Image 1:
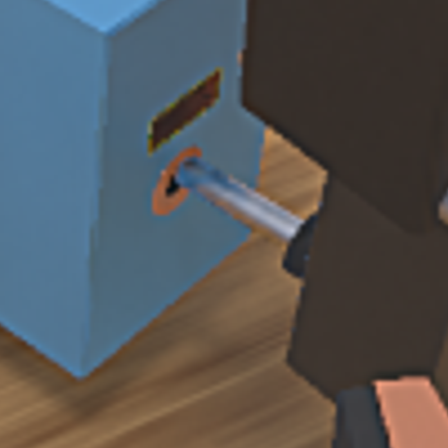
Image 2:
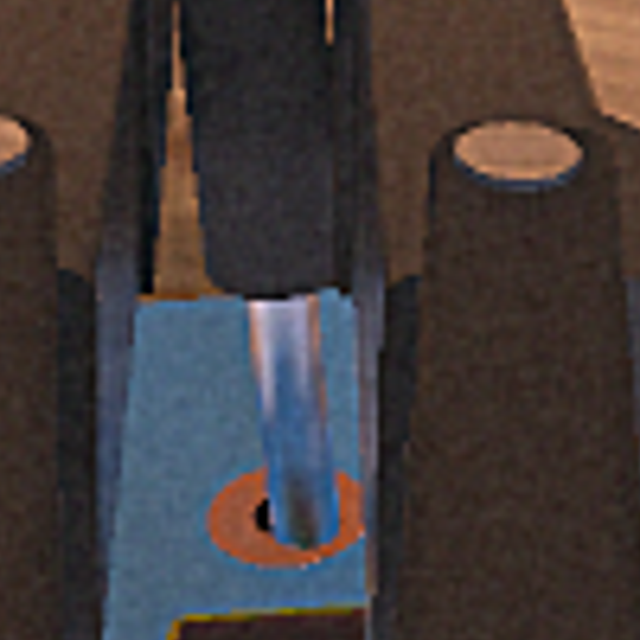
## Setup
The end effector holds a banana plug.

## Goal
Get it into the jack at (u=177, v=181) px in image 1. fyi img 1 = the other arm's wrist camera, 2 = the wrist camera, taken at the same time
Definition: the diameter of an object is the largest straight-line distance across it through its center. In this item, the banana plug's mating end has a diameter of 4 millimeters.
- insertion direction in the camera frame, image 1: [-0.74, -0.50, 0.46]
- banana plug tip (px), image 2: (306, 535)
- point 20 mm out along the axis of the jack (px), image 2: (256, 214)
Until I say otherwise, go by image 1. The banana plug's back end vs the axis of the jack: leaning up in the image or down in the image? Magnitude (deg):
0°
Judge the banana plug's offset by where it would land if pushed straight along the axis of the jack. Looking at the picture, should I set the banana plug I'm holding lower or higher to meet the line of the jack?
lower
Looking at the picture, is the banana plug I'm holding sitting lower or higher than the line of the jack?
higher
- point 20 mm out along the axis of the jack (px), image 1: (309, 262)
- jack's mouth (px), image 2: (288, 514)
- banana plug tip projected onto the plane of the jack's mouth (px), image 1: (173, 162)
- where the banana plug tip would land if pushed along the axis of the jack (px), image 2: (308, 555)
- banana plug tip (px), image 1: (182, 167)
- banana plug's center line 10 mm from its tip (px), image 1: (248, 208)
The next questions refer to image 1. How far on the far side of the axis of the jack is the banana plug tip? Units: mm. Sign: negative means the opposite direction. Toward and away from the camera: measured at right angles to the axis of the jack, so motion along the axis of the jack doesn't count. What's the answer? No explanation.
-3.7
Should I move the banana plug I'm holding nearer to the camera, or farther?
I should move it farther.
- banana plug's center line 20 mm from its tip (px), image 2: (274, 228)
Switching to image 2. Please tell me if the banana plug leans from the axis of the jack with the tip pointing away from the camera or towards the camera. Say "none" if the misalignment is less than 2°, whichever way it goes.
none
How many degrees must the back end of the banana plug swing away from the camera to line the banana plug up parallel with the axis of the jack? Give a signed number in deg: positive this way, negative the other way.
0
